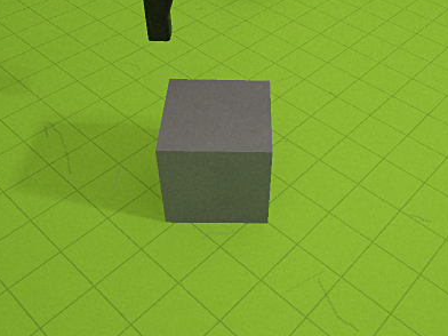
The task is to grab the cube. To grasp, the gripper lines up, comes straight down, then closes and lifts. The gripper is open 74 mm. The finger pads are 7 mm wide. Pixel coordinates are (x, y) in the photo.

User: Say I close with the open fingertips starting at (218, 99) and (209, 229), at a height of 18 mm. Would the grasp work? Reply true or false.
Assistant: true
